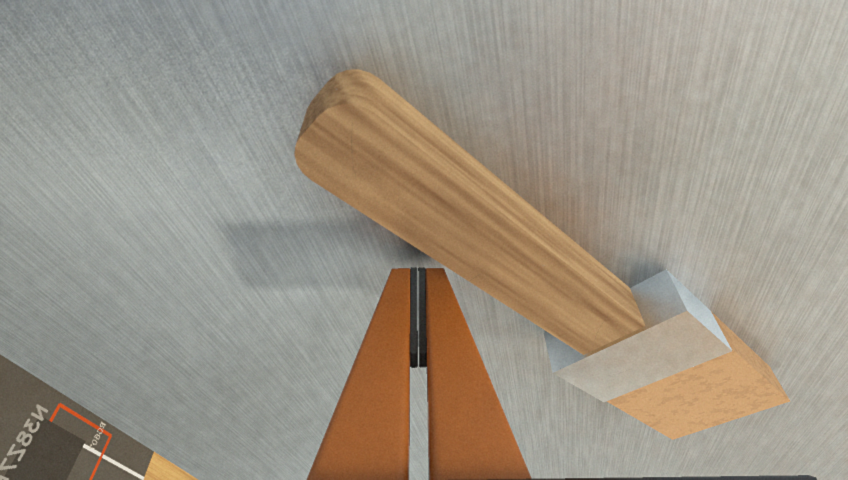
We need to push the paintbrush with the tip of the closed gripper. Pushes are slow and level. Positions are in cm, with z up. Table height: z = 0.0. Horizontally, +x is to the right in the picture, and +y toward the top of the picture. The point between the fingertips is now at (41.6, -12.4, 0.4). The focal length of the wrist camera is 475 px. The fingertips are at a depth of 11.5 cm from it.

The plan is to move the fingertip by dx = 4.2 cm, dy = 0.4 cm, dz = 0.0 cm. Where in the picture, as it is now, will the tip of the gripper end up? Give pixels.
(595, 262)

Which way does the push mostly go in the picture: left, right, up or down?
right

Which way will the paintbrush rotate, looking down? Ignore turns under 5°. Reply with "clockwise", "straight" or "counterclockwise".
clockwise
